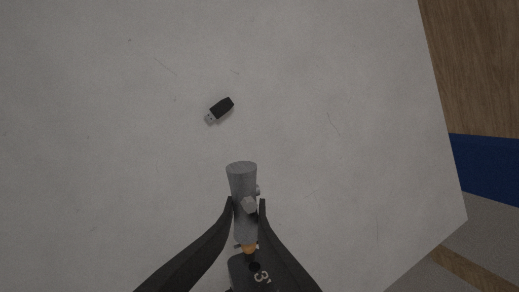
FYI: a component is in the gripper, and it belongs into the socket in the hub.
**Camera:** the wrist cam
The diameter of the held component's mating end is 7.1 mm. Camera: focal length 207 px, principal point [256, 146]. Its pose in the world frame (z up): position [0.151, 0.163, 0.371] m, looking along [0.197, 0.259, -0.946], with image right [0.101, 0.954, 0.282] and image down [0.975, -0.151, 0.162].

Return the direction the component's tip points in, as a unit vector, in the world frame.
[0.99, 0.00, -0.12]
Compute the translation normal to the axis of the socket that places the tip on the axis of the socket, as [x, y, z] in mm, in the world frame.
[0.0, 2.5, -0.2]
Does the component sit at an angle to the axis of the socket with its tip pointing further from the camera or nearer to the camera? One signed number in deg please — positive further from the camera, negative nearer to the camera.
0.0
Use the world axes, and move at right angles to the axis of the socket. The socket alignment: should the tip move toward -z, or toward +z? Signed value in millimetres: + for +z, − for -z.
-0.2
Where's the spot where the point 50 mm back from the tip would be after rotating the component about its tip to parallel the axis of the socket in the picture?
[242, 186]
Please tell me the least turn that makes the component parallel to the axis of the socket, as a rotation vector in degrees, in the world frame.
[0, 0, 0]
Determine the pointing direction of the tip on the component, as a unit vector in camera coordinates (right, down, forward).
[0.06, 0.95, 0.31]
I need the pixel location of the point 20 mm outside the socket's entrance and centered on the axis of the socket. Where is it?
[252, 241]
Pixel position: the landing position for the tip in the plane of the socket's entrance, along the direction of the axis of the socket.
[250, 268]
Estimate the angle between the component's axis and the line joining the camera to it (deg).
43.9 deg
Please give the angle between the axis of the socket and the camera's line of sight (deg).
42.0 deg
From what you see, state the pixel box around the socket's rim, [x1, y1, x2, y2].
[248, 261, 260, 272]
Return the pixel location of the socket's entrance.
[254, 266]
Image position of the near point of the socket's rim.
[255, 272]
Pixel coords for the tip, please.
[249, 258]
